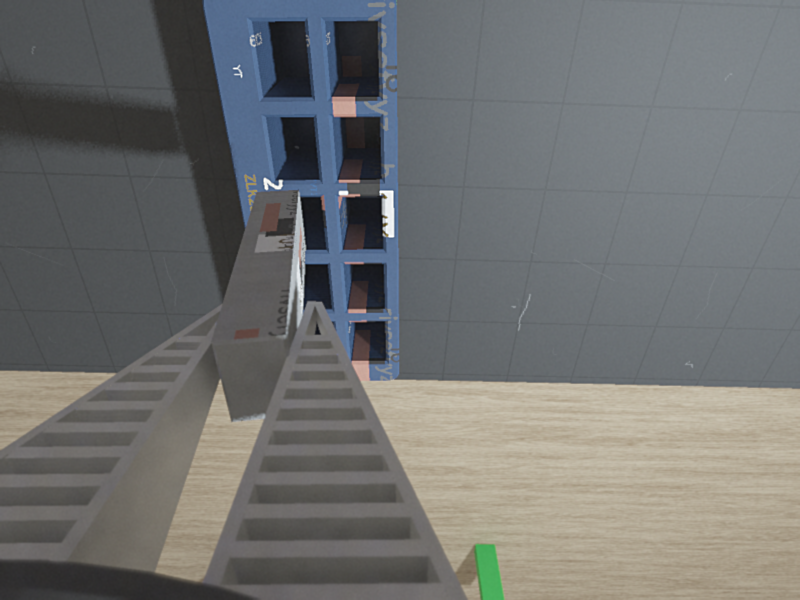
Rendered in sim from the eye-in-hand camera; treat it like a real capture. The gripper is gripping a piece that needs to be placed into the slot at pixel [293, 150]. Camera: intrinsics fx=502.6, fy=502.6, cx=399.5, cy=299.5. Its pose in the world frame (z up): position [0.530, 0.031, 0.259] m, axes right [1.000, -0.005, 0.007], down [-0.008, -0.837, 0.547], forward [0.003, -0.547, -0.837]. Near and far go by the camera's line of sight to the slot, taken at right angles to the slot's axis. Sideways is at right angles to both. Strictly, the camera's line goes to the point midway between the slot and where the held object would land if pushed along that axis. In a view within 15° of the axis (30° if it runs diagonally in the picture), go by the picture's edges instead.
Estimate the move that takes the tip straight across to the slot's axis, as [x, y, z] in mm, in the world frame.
[-2.7, 10.2, 0.0]
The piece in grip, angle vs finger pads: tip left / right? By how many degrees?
8° left
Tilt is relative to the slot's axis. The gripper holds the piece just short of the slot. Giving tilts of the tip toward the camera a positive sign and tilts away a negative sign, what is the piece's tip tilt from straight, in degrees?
-6°
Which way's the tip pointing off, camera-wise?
Away from the camera.
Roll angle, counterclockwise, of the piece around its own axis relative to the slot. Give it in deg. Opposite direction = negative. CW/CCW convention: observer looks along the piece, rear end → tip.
0
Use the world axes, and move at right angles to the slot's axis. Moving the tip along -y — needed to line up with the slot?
no
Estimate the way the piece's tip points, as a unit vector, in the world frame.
[-0.14, -0.03, -0.99]
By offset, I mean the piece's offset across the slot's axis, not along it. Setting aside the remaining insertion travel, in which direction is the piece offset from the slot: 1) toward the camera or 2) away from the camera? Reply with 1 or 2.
2
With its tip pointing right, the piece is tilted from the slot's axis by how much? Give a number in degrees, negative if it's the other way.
-6
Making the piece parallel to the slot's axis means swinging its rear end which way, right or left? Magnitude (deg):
6° left
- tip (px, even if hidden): [281, 219]
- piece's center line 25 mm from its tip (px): [277, 250]
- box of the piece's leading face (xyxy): [258, 190, 303, 246]
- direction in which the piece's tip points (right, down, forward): [-0.14, -0.51, 0.85]
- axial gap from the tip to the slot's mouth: 45.9 mm
